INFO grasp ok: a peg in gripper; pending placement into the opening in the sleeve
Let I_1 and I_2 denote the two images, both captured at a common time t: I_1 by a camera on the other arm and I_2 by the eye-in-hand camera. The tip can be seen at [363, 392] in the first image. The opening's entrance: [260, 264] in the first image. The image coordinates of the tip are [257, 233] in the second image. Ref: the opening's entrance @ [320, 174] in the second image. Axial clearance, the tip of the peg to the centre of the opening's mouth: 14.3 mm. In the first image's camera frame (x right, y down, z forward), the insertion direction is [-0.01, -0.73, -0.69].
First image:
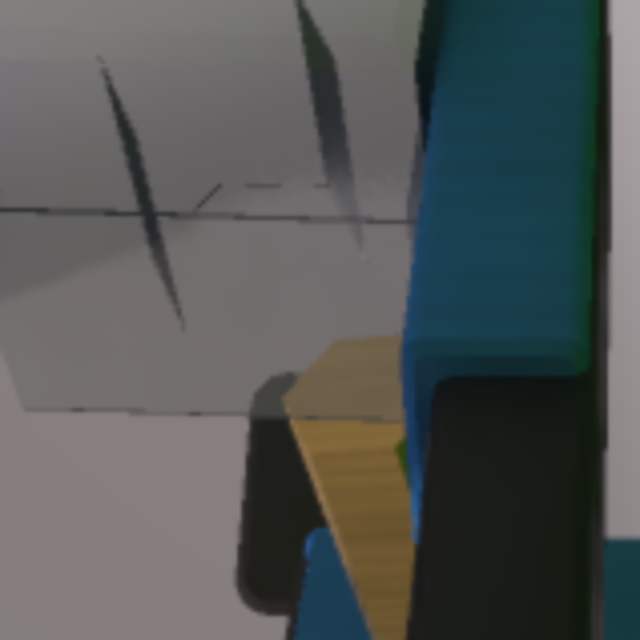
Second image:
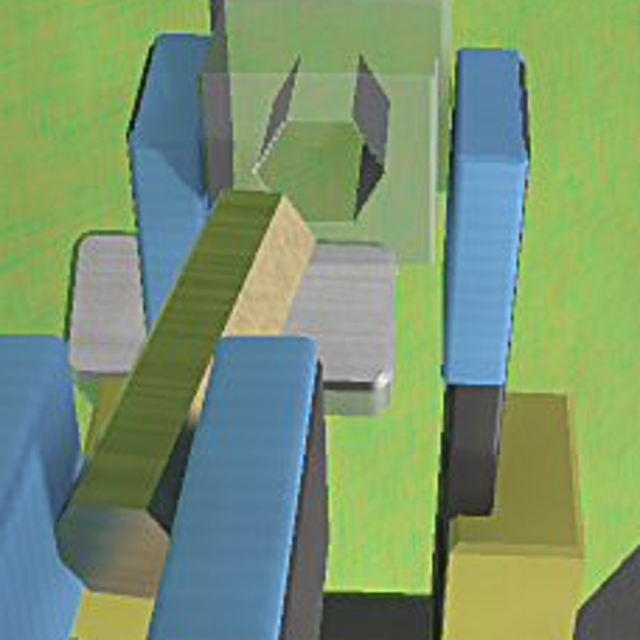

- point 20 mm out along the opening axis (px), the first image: [301, 458]
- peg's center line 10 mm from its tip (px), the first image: [401, 501]
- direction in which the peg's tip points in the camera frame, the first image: [-0.17, -0.82, -0.55]
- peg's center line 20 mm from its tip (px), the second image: [189, 387]
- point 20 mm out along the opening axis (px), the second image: [302, 278]
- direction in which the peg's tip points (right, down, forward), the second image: [0.16, -0.61, 0.78]
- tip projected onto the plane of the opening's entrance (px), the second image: [274, 162]
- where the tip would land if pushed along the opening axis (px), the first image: [339, 248]

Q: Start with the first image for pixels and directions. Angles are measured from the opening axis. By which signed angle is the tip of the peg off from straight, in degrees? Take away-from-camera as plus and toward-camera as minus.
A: +11°

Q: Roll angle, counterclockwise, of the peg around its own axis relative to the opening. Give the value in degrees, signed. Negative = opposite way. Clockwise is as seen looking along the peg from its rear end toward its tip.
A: 0

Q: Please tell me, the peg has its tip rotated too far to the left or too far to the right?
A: Too far to the left.

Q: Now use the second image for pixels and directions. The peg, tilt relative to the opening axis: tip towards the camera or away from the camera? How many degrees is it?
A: 11° towards

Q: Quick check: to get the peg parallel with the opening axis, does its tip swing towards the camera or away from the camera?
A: away
